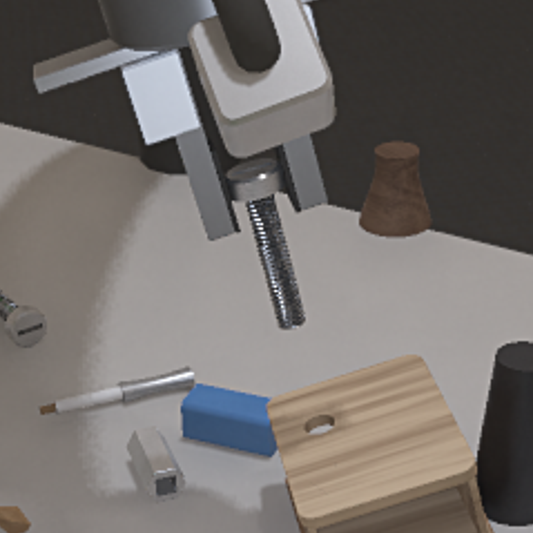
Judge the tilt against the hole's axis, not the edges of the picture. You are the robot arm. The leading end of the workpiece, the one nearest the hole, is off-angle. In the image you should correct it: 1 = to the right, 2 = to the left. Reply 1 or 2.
1
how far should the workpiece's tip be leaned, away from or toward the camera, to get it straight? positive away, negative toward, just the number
+5°
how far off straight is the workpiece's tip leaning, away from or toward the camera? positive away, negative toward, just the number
-5°
